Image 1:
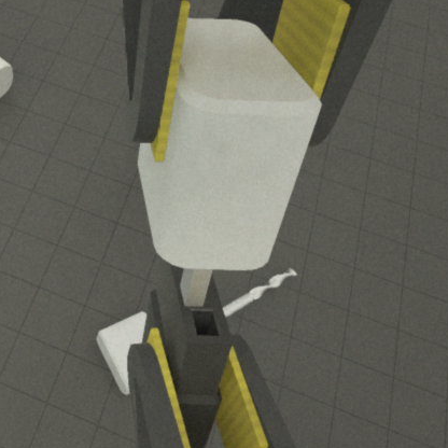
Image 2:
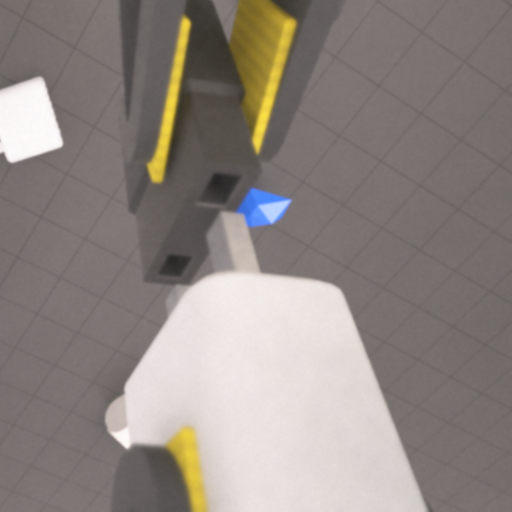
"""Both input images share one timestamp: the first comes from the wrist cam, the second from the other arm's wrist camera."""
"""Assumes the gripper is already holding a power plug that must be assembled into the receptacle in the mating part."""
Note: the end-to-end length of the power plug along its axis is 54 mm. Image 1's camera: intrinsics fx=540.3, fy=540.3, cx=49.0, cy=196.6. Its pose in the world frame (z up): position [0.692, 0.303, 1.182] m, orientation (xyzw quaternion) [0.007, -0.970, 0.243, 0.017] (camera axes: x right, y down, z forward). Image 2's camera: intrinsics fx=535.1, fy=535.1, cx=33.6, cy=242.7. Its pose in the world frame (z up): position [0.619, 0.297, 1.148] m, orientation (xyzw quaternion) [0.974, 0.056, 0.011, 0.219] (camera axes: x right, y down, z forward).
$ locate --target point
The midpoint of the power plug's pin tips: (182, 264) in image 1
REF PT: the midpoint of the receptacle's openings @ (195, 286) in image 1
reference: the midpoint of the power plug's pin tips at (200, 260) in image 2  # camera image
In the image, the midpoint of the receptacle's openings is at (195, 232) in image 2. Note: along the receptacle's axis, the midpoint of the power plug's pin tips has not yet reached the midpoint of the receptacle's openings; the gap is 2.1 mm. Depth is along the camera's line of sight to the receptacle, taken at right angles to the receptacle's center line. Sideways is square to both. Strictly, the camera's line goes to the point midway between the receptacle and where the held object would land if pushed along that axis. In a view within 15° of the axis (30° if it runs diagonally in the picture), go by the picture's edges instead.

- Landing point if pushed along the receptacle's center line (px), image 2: (198, 251)
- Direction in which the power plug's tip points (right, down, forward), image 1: [-0.02, 0.81, 0.59]
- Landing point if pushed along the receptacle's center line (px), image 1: (181, 270)
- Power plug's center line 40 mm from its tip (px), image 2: (244, 485)
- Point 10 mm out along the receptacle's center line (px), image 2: (204, 277)
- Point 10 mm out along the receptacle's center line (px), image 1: (203, 255)
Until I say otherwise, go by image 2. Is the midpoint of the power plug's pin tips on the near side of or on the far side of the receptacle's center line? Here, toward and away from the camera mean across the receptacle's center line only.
Far side
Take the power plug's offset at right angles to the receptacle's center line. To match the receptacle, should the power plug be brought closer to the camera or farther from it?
Closer
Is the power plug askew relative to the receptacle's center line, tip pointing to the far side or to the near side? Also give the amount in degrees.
0°
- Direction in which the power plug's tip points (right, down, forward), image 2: [0.03, -0.78, 0.63]
